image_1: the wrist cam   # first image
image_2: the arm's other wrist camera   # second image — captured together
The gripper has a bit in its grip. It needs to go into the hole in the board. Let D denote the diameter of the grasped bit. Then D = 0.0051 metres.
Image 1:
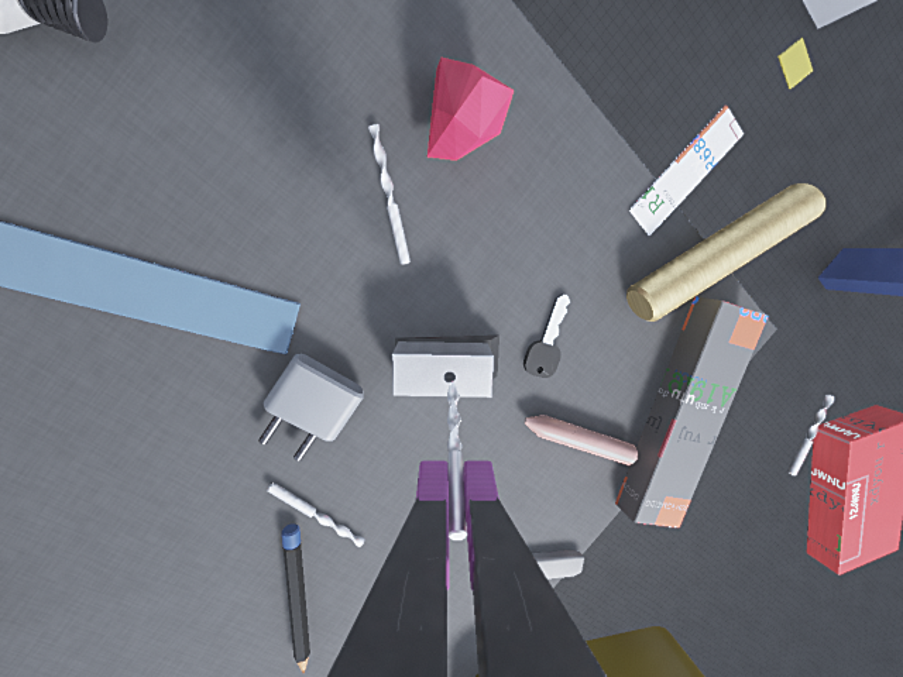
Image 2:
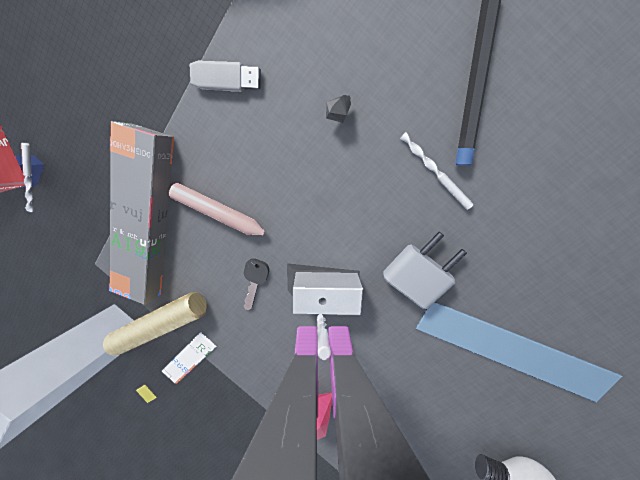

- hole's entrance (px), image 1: (449, 377)
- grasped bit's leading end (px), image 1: (453, 386)
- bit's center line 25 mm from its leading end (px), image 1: (454, 432)
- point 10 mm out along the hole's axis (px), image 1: (449, 384)
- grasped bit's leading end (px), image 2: (321, 317)
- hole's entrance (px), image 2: (322, 301)
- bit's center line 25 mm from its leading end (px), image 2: (322, 327)
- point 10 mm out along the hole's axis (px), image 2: (323, 309)
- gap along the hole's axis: 16.2 mm
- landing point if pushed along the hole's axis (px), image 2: (320, 303)
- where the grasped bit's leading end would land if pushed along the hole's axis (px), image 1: (452, 373)
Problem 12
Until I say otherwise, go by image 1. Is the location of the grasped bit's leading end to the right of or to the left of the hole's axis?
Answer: right
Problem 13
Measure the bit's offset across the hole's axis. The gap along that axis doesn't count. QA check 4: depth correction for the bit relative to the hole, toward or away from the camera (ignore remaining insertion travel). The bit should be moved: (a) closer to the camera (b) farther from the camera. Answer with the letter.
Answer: b
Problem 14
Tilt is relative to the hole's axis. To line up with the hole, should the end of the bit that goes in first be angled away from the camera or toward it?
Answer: away
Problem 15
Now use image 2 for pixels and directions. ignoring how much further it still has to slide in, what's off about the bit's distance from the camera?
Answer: it's too far
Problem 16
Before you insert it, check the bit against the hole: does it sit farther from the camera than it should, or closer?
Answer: Farther
